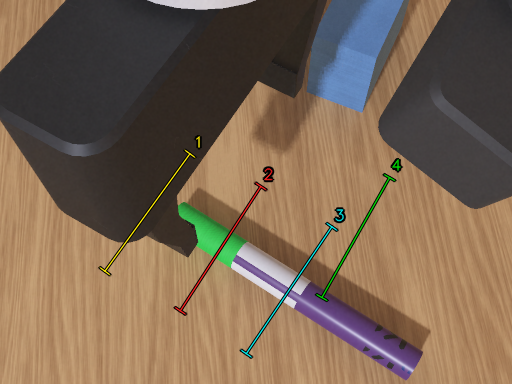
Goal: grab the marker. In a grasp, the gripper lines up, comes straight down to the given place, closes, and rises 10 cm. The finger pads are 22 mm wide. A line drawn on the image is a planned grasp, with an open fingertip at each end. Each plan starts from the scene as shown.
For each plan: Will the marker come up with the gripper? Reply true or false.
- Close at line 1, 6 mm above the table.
false
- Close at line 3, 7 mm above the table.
true
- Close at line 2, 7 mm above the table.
true
